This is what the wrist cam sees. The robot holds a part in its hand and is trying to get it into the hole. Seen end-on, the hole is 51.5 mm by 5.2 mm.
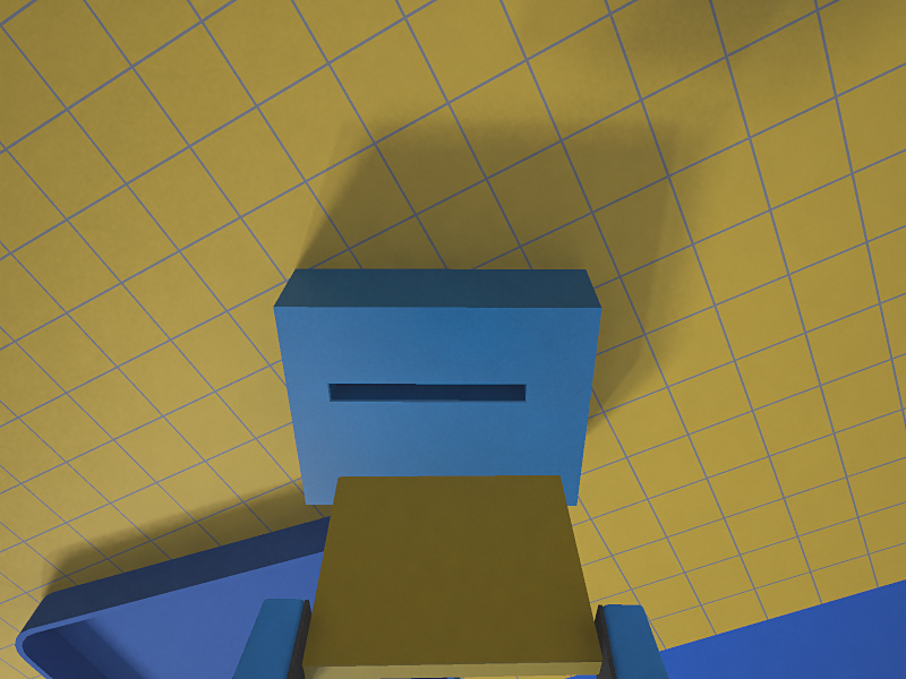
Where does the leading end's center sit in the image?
x=449, y=482
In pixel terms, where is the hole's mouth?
x=427, y=392
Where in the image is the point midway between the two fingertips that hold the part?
x=453, y=619
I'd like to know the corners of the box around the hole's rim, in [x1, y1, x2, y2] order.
[328, 384, 526, 401]
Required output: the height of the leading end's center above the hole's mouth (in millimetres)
27
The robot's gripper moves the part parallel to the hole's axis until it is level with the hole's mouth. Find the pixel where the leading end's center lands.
x=452, y=410
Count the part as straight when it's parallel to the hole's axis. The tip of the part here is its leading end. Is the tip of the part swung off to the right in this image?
No.
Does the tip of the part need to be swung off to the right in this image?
Yes.
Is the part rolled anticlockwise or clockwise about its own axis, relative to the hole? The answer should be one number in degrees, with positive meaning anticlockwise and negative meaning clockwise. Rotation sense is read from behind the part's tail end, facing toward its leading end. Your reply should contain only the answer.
-1
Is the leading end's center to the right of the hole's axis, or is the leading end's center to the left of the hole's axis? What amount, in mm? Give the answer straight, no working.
7 mm right
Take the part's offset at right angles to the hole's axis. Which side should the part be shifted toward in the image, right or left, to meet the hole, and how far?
Left, 7 mm
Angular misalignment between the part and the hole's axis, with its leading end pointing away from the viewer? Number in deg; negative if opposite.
-2
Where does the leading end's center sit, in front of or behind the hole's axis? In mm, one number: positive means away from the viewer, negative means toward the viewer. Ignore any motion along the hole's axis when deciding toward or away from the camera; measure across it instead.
5
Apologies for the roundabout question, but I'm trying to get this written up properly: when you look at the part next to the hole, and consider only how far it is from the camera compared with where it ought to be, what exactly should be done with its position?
Move it closer to the camera
